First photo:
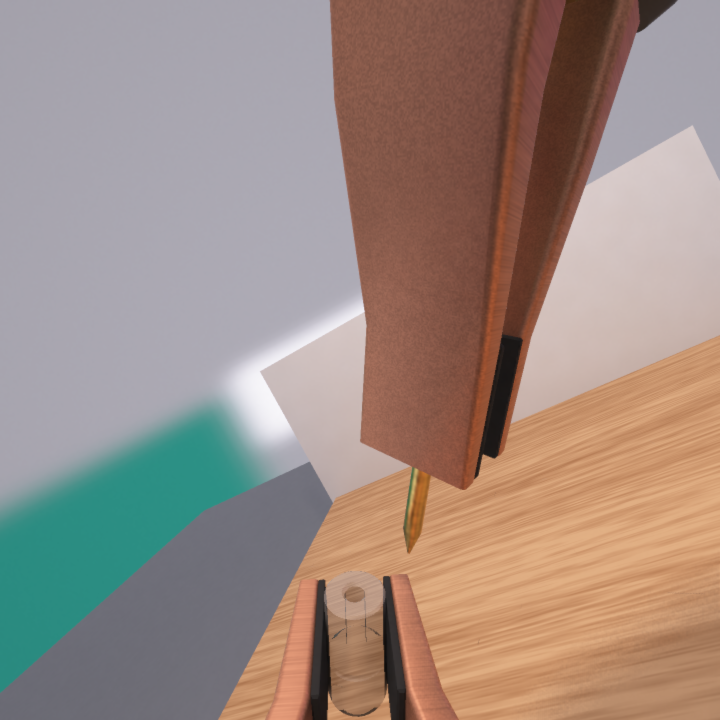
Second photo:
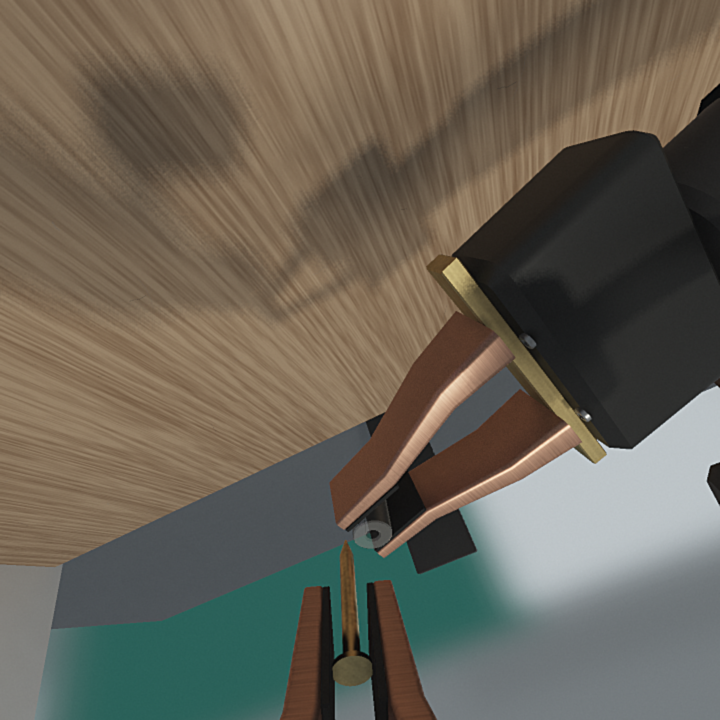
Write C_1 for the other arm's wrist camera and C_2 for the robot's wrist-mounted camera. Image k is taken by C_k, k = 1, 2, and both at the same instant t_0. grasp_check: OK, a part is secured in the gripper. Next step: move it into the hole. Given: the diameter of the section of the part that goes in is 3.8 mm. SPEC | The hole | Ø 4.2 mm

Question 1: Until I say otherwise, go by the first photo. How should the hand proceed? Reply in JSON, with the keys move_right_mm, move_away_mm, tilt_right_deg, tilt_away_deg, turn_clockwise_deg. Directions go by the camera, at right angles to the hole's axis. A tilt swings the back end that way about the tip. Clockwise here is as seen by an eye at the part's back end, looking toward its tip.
{"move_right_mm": -11.2, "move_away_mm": -2.5, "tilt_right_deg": -7, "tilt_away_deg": 5, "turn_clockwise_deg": 0}
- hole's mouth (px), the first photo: (354, 591)
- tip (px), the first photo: (408, 552)
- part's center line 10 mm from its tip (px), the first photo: (415, 511)
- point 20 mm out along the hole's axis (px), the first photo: (351, 501)
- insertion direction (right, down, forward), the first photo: [0.03, 0.98, 0.17]
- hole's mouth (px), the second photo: (372, 535)
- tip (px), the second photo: (345, 540)
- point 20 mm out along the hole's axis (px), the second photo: (381, 599)
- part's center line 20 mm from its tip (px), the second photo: (349, 604)
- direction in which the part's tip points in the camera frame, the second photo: [-0.08, -0.28, 0.96]
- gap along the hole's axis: 7 mm
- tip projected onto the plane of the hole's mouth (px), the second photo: (344, 520)
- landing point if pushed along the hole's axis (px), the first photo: (408, 582)
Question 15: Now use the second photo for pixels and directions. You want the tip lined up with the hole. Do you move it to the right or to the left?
right
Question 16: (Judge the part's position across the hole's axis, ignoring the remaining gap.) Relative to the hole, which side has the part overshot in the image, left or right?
Left
